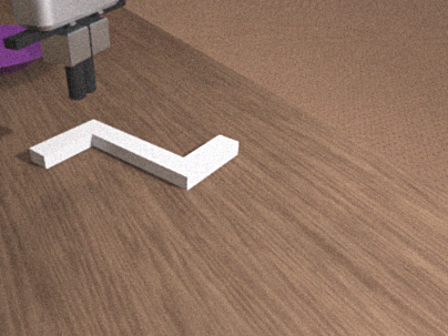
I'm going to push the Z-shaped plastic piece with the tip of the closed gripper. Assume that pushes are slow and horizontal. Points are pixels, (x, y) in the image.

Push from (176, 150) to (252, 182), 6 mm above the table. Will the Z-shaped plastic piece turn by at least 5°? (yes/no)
yes
